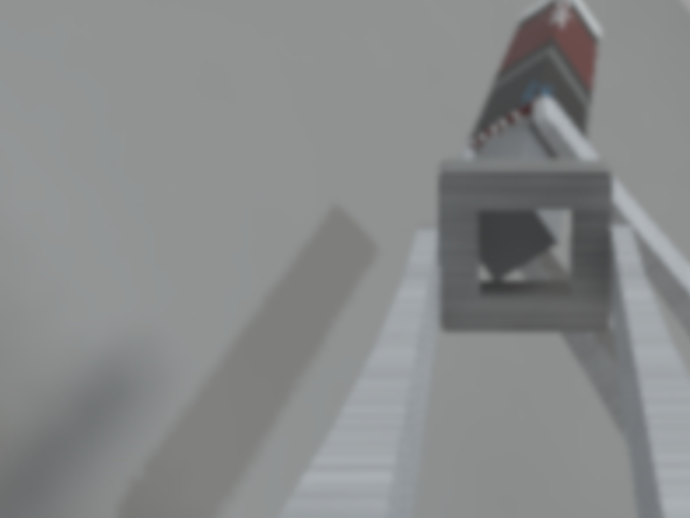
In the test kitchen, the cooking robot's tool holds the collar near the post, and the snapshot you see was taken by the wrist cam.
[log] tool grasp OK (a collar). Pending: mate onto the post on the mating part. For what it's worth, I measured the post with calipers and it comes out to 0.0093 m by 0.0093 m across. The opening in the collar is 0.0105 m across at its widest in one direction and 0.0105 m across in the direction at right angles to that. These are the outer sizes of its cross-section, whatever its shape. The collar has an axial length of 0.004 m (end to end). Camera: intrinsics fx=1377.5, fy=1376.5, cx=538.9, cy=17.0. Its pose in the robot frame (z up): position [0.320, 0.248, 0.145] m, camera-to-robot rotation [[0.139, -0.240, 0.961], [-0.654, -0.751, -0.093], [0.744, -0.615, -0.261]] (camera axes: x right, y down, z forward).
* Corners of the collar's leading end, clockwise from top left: (439, 158), (610, 158), (607, 316), (441, 316)
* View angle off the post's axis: 20 degrees

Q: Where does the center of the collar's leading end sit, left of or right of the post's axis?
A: Right
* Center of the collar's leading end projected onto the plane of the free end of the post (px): (526, 231)

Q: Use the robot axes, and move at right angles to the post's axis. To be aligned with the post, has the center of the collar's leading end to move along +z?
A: No
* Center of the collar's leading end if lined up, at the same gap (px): (502, 239)

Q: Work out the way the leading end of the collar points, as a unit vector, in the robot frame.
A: [0.99, 0.08, -0.12]
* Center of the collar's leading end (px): (525, 238)

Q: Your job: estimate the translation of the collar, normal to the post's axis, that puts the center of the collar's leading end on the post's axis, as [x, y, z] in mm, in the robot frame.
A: [-0.2, 1.5, -2.1]

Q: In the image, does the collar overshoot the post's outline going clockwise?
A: Yes.
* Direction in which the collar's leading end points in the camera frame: [-0.01, -0.22, 0.97]

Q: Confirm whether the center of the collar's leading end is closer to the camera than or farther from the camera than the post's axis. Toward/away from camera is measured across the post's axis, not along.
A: Closer

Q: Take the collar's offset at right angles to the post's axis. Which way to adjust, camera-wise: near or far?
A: Far.
